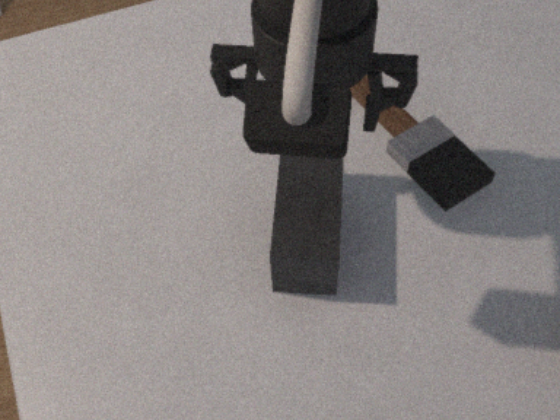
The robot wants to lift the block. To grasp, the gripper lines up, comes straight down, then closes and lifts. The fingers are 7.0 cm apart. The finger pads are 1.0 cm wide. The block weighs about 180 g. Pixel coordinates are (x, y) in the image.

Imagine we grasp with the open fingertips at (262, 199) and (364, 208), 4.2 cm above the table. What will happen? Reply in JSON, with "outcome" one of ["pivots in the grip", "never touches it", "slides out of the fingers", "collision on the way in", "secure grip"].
{"outcome": "secure grip"}
